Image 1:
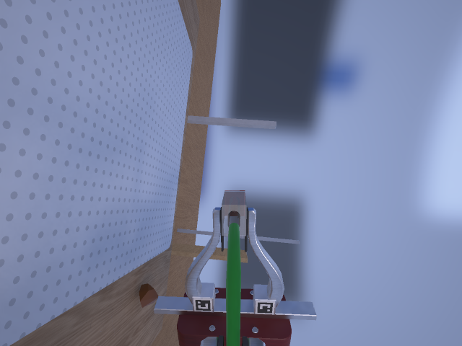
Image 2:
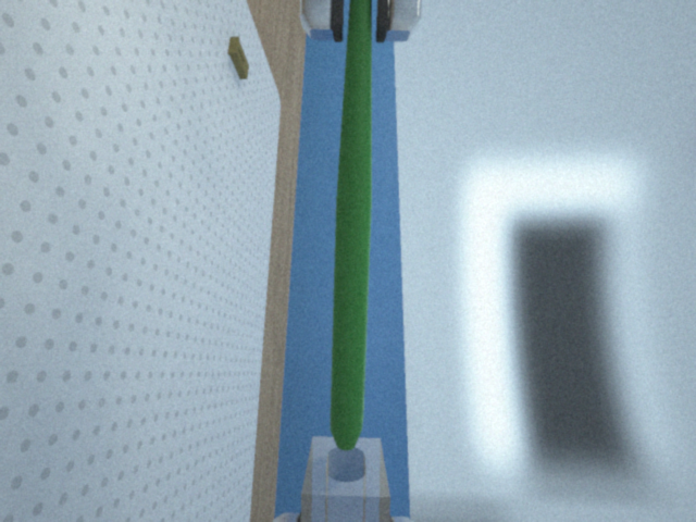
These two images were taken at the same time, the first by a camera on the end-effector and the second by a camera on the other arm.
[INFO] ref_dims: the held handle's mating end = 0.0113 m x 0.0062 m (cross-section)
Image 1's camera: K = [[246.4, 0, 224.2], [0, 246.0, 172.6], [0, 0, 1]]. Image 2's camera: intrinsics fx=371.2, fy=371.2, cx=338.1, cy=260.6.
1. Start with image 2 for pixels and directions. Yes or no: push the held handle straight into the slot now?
No. Tilt the held handle's back end 5° farther from the camera, pivoting on its leading end. Turn it 5° counterclockwise, as seen from its back end. Move the held handle 3 mm farther from the camera. Then slide it straight in.
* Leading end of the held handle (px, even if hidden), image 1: (233, 228)
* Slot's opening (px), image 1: (233, 220)
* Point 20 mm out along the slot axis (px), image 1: (233, 233)
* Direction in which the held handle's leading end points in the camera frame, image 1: [0.04, -0.26, 0.96]
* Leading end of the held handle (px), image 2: (346, 440)
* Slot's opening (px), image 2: (346, 462)
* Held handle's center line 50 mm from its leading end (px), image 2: (355, 182)
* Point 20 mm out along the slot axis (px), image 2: (347, 365)
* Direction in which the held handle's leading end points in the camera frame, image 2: [-0.03, 0.99, 0.11]
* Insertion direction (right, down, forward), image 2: [-0.01, 1.00, 0.02]
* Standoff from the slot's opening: 6 mm
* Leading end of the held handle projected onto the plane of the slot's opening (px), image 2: (346, 469)
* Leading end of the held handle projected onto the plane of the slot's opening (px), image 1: (233, 224)

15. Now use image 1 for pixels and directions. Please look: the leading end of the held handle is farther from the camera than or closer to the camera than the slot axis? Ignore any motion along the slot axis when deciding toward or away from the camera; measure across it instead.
Farther

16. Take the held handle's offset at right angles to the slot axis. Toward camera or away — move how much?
3 mm toward the camera.
